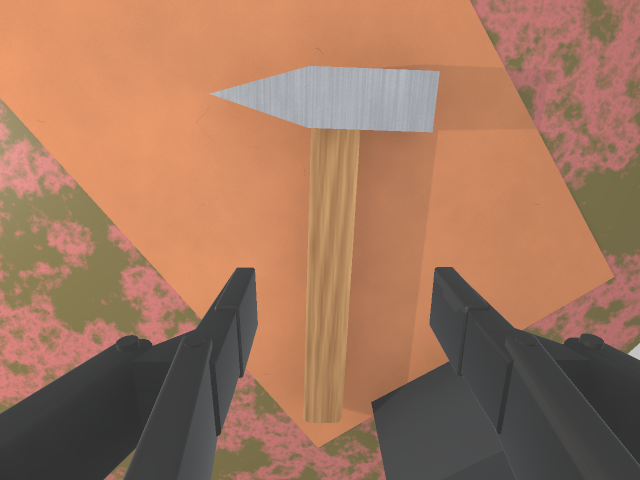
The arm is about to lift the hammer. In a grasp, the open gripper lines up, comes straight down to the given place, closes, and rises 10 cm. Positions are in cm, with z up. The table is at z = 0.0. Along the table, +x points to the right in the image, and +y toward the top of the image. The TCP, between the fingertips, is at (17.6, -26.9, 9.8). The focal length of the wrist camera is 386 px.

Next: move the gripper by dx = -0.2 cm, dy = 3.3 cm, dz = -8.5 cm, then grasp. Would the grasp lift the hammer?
Yes

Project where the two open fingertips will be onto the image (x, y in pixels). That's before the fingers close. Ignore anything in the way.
(273, 173) and (389, 173)

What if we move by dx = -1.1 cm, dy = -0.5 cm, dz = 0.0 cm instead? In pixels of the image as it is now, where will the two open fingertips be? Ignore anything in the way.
(226, 308) and (399, 308)

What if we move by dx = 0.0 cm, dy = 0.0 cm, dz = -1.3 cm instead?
(261, 283) and (422, 282)
